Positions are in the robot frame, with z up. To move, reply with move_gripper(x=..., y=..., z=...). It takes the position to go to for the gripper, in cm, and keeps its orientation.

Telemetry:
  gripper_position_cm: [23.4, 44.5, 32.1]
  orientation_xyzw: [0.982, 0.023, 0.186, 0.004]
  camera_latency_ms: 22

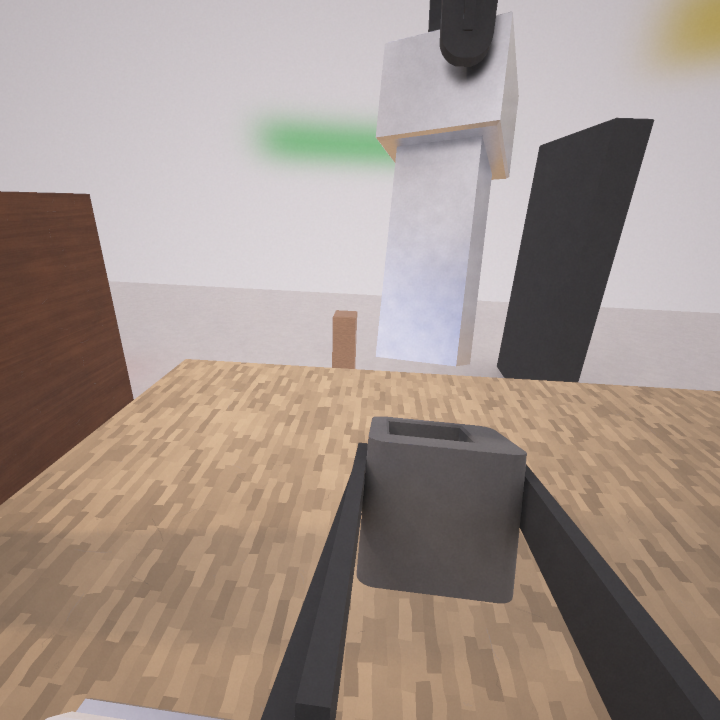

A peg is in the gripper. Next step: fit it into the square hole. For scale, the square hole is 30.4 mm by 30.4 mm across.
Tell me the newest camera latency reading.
22 ms
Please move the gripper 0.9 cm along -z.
move_gripper(x=23.4, y=44.5, z=31.2)
